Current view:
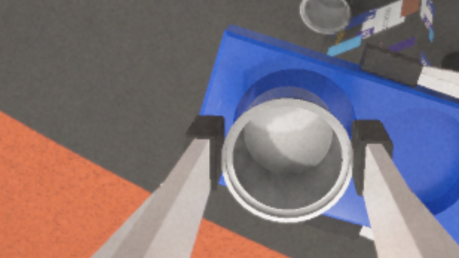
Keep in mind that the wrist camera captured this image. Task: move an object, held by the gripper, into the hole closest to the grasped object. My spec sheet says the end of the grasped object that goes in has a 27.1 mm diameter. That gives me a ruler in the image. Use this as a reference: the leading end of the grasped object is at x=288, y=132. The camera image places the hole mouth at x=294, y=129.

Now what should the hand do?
It's lined up and straight, so slide it straight in.
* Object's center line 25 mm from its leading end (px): x=287, y=162
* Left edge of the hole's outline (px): x=232, y=128
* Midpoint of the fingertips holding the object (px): x=288, y=143
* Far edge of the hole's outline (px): x=294, y=187
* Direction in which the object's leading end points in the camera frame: [0.00, -0.15, 0.99]
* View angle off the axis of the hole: 17°
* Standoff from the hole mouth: 10.5 mm
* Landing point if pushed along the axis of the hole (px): x=288, y=122
